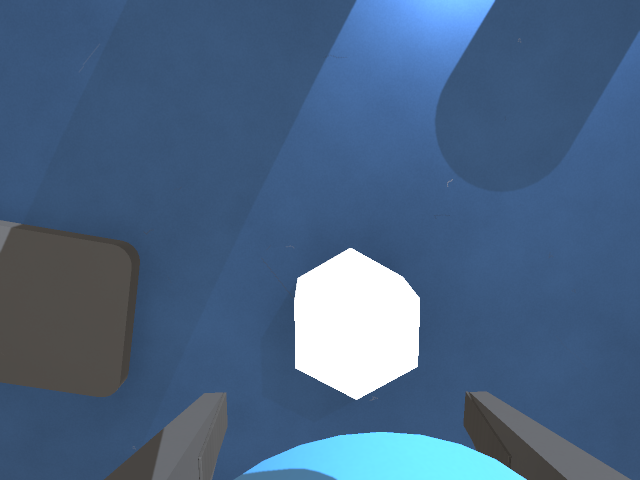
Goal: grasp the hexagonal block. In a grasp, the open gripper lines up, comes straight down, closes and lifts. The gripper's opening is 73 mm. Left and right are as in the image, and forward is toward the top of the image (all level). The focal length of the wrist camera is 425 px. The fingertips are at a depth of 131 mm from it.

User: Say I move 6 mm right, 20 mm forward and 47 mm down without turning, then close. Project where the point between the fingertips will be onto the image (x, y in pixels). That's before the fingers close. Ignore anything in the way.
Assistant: [352, 297]

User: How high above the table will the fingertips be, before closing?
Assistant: 16 mm

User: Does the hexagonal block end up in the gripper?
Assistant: Yes.

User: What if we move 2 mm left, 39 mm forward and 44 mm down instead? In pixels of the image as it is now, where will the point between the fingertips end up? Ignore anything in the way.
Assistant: [333, 254]

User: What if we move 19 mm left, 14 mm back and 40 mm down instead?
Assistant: [292, 385]

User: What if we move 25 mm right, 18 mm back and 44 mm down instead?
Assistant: [396, 388]

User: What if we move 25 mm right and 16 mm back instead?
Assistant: [423, 453]
